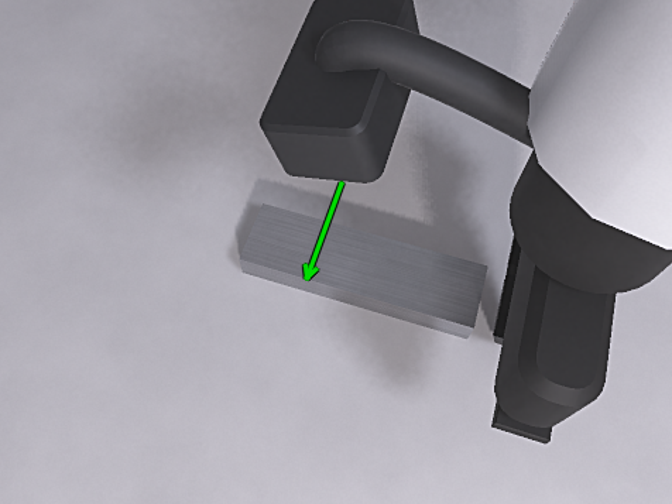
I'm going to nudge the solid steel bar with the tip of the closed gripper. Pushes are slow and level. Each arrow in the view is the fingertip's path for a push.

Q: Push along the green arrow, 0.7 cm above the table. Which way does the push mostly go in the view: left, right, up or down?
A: down

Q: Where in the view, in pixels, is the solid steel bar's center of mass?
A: (362, 269)

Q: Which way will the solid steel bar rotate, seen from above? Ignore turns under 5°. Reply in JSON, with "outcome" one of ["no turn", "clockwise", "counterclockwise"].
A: {"outcome": "counterclockwise"}
